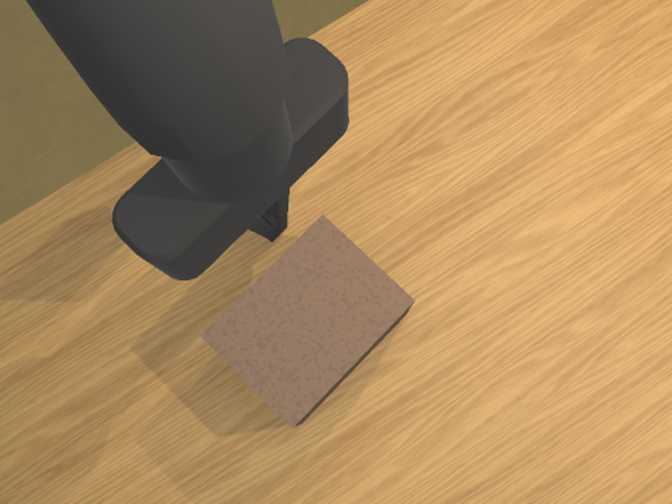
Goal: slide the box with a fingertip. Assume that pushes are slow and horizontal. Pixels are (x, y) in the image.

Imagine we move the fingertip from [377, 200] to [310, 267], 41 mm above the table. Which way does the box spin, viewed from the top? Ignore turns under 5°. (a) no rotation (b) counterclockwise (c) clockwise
b
